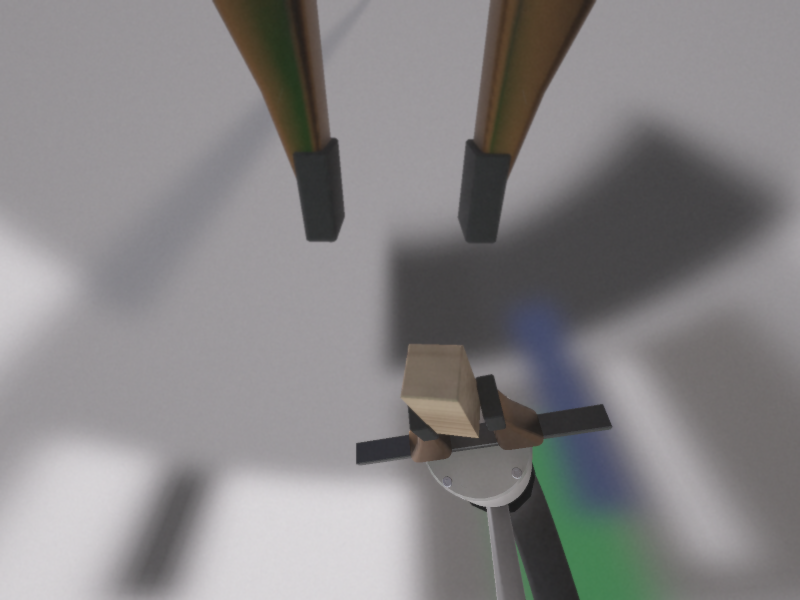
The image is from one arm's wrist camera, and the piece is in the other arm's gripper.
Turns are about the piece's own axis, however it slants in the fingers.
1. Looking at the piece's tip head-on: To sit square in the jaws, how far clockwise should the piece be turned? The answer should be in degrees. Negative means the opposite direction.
-15

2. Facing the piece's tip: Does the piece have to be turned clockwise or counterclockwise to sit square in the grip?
counterclockwise

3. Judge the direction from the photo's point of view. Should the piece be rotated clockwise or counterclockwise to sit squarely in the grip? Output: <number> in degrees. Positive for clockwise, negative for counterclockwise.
-15

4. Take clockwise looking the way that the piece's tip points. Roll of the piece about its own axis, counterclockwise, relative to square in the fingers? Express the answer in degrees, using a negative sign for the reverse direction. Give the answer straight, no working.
15
